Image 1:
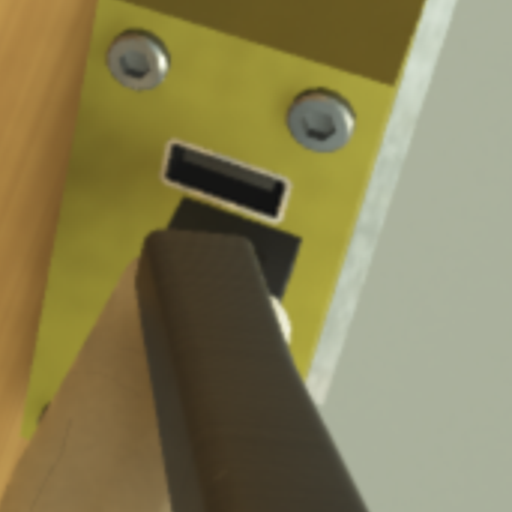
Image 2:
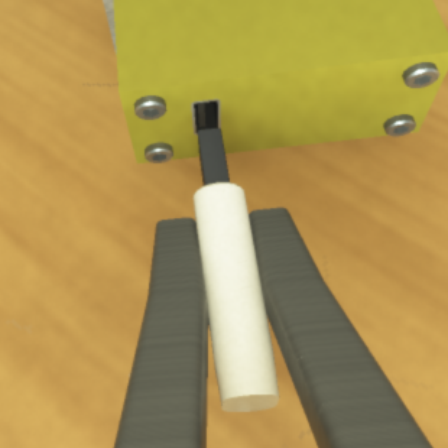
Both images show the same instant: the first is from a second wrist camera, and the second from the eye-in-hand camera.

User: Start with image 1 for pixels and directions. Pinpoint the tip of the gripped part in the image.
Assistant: (237, 232)

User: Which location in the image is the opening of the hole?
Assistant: (224, 180)

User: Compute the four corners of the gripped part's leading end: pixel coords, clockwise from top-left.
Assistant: (183, 193), (303, 236), (292, 272), (174, 229)

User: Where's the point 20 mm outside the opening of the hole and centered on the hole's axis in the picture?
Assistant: (165, 291)

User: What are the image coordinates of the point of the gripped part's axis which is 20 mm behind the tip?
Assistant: (180, 360)

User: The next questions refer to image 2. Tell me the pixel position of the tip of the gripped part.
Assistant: (209, 144)

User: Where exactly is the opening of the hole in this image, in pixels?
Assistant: (206, 117)

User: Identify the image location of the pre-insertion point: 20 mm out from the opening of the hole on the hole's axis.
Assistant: (220, 207)

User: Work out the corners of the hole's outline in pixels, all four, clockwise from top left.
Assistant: (193, 103), (217, 100), (218, 131), (196, 133)

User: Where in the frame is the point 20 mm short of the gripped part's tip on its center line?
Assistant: (225, 242)

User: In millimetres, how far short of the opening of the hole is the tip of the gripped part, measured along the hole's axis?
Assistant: 8.2 mm

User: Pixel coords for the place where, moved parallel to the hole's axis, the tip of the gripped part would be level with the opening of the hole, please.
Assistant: (204, 108)

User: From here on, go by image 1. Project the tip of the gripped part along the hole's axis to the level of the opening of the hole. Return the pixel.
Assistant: (258, 189)

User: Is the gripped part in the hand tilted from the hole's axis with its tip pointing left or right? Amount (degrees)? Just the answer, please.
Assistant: 1° left

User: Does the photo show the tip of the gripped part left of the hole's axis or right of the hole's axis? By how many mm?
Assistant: 3.5 mm right

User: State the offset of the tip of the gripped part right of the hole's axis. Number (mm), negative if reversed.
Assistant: +3.5
